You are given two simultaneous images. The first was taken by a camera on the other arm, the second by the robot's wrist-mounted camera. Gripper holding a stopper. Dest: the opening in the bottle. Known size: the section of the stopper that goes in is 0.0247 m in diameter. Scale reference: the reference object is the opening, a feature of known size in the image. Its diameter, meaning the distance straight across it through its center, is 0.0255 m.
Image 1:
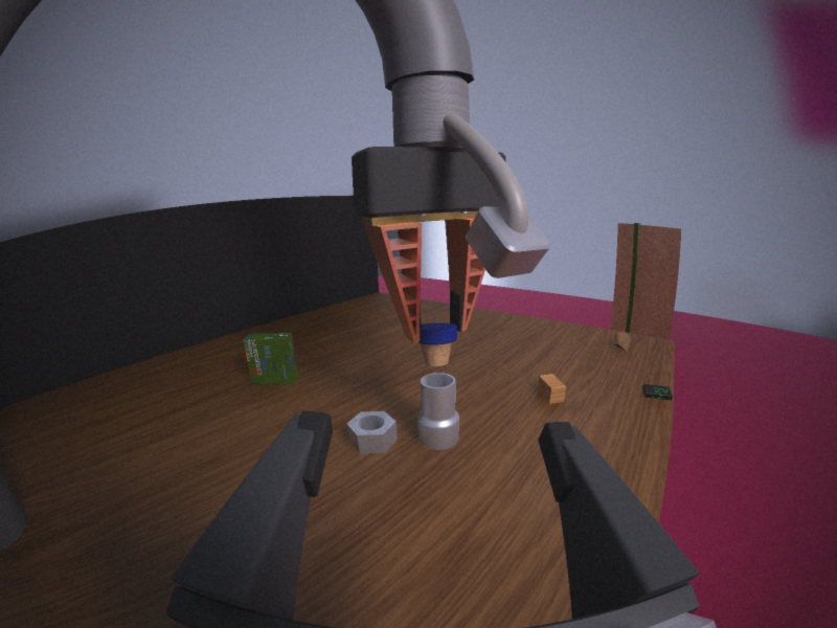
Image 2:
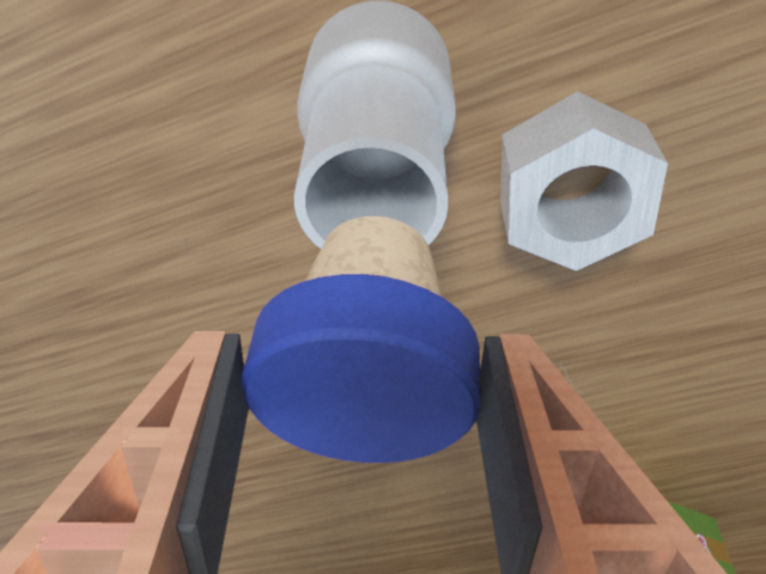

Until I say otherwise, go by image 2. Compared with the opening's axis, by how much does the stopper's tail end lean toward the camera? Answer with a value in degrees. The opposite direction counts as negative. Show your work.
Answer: Leading end at (377, 256)
30 mm back along its center line: (359, 405)
If it were straight, that would be at (371, 390)
The difference has a component of 16.6 px away from the camera
At about 4.52 px/mm, that's 16.6 / 4.52 = 3.7 mm
Its tail end leans asin(3.7 / 30) = 7° that way, so its leading end points toward the camera
Answer: -7
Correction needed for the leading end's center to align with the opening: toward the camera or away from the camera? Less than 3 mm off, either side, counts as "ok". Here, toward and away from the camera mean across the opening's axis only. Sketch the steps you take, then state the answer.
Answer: Image 2: leading end at (377, 256), opening at (371, 205)
Image 1: leading end at (436, 363), opening at (438, 380)
Let g be the gap along the axis, d the offset away from image 2's camera, and s the offset to the right in image 2
s ≈ 1.6 mm
In image 2 it looks 8.7 mm out along the axis: 0.57 g + 0.82 d - 0.01 s = 8.7
In image 1 it looks 14.3 mm out along the axis: 0.89 g + 0.4 d - 0.21 s = 14.3
Solving: g = 17.0 mm, d = -1.2 mm
Answer: ok
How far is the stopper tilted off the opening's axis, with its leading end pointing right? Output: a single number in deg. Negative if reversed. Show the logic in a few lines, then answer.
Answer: Leading end at (377, 256)
30 mm back along its center line: (359, 405)
If it were straight, that would be at (371, 390)
The difference has a component of 11.0 px left
At about 7.03 px/mm, that's 11.0 / 7.03 = 1.6 mm
Its tail end leans asin(1.6 / 30) = 3° that way, so its leading end points right
Answer: 3
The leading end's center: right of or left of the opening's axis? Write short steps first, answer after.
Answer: Leading end at (377, 256), opening at (371, 205)
Gap along the axis ≈ 16.9 mm
Pushed straight in, it lands at (379, 201)
Its miss has a component of 8.2 px right
Scale that way ≈ 5.2 px/mm
Offset = 8.2 / 5.2 = 1.6 mm
Answer: right
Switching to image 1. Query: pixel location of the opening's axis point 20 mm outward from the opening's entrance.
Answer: (437, 358)
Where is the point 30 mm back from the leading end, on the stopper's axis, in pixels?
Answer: (435, 327)
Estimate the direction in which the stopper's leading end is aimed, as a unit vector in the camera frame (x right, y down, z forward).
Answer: [0.04, 0.99, 0.14]
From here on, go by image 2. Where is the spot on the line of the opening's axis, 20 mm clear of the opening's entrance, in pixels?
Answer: (367, 272)
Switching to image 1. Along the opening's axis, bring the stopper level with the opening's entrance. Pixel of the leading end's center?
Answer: (437, 381)
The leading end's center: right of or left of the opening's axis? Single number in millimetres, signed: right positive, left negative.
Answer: -0.9
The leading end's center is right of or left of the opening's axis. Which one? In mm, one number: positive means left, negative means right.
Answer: 0.9
